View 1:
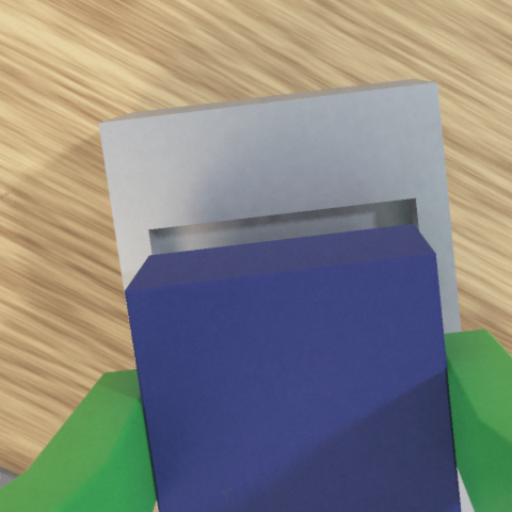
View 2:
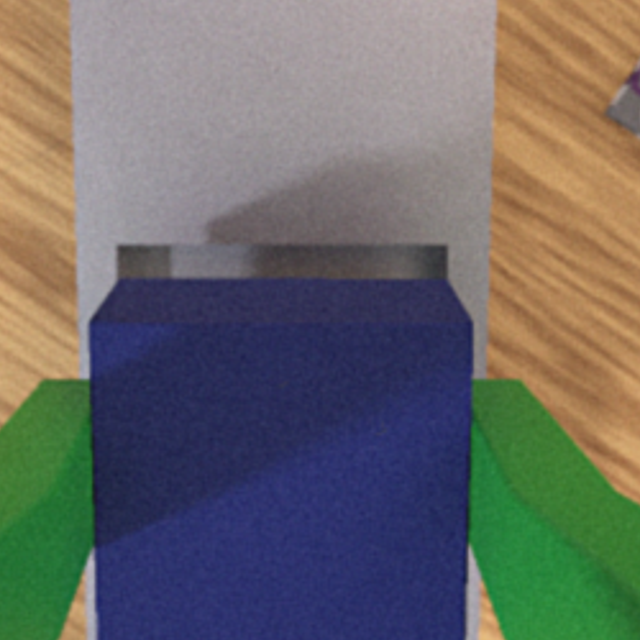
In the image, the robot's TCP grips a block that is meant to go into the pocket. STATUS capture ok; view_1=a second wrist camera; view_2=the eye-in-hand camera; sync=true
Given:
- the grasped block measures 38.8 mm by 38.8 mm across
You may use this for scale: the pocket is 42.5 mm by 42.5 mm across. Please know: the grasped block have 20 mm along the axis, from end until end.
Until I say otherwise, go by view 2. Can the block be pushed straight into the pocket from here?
Yes. It's lined up and straight, so guide it straight in.
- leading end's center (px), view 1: (297, 365)
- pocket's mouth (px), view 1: (297, 342)
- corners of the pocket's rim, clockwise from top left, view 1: (148, 229), (415, 198), (441, 451), (185, 480)
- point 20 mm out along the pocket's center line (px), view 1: (297, 388)
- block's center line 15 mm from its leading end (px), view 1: (298, 404)
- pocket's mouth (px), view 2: (282, 404)
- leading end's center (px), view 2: (283, 434)
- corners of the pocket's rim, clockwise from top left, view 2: (116, 244), (448, 244), (441, 557), (123, 556)
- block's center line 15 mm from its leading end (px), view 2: (281, 485)
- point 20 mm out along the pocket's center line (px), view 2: (281, 465)
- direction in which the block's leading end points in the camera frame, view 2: [0.01, -0.14, 0.99]
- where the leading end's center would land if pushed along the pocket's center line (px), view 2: (283, 404)
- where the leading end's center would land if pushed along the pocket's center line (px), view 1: (297, 342)
